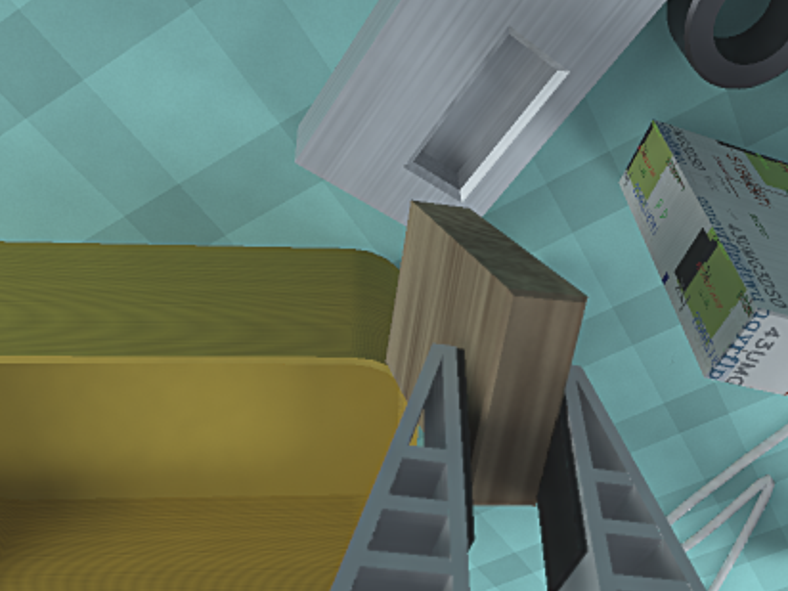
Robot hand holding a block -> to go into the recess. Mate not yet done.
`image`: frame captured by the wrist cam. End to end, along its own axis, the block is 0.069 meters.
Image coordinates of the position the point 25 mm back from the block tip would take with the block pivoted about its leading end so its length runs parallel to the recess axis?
(432, 355)

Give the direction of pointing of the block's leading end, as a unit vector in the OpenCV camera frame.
[-0.27, -0.41, 0.87]

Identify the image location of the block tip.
(425, 285)

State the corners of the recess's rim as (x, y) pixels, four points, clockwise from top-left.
(510, 37), (558, 73), (460, 194), (413, 165)

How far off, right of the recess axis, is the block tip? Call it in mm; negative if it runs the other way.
-21.0

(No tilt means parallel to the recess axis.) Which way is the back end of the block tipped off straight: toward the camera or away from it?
The back end is tipped toward the camera.

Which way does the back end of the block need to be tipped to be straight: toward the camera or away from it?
The back end needs to be tipped away from the camera.

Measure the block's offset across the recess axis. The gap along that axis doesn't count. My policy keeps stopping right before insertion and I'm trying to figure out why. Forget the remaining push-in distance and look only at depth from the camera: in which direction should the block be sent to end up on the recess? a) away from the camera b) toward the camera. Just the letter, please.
b

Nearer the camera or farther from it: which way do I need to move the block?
Nearer the camera.

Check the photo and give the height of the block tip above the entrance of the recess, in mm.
43.1 mm

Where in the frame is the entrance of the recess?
(483, 121)

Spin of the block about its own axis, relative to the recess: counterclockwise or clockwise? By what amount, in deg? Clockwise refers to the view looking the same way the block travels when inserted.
Counterclockwise, 23°

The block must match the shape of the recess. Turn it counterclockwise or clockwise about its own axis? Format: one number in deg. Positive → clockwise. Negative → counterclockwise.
23

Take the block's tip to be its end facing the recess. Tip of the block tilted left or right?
Left

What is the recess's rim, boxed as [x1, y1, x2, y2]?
[413, 37, 558, 194]

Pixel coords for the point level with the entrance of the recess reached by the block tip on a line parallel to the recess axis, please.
(415, 190)
